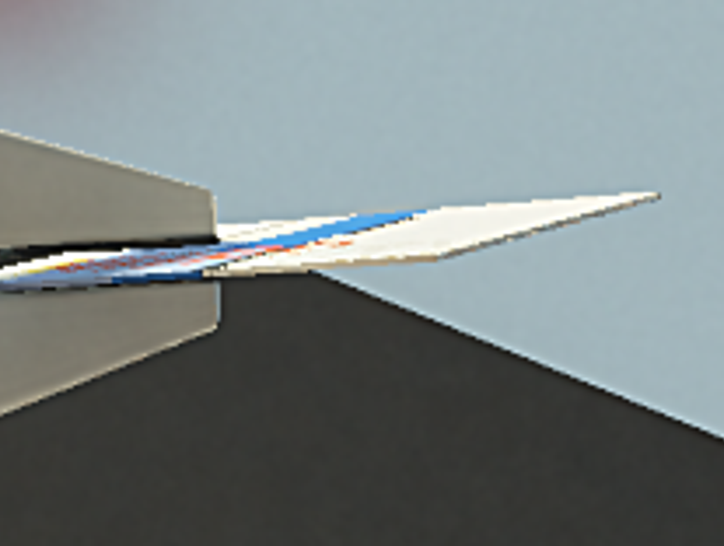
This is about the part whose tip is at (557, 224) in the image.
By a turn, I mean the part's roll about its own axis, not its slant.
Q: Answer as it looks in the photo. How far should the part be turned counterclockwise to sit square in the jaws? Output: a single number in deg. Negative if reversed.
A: -7

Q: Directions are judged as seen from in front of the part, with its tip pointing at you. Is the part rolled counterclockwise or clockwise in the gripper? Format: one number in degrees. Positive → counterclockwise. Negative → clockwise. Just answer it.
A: 7

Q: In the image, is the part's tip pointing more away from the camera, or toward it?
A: Toward

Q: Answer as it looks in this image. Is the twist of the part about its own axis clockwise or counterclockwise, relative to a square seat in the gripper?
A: Counterclockwise
